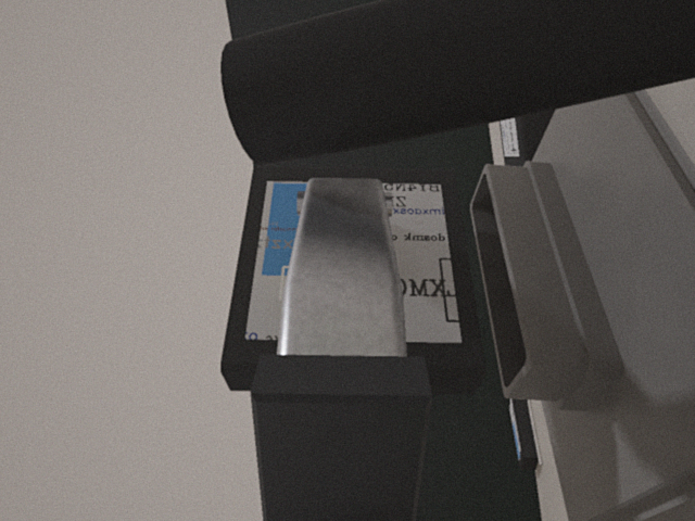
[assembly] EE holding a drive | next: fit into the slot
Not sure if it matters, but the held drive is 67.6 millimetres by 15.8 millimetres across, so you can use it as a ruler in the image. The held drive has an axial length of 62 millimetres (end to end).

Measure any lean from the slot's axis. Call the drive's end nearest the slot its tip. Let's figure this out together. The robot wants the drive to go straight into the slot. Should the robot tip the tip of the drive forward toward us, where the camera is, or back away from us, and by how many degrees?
Back away from us, 2 degrees.

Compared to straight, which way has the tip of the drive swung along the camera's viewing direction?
Toward the camera

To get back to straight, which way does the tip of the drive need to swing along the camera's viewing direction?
Away from the camera

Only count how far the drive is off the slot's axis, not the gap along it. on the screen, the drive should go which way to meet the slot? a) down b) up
b

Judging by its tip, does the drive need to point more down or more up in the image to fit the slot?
down

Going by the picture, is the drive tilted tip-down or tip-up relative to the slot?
tip-up

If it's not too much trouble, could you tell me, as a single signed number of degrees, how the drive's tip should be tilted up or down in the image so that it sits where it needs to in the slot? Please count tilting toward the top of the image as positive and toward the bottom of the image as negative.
-3°

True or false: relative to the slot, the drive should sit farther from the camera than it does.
True
